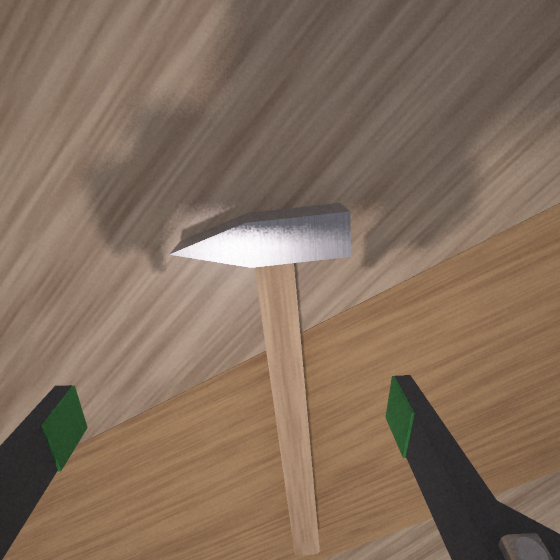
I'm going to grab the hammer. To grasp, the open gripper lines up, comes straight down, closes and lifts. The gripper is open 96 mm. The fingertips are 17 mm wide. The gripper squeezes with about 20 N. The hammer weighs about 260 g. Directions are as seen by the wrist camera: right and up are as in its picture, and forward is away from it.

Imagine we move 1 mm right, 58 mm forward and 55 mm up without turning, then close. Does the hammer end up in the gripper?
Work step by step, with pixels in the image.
Open fingertips: [155, 247] and [352, 244]
Their height above the table: 9 mm
Way in: clear.
The fingers overlap it by 12 mm from their tips.
Width at the pads: 82 mm
Once gripped, the pads press on it head-on.
Weight: about 260 g
Center of mass: [280, 275], 17 mm horizontally from the middle of where it's gripped
The pads can hold that.
Answer: Yes.
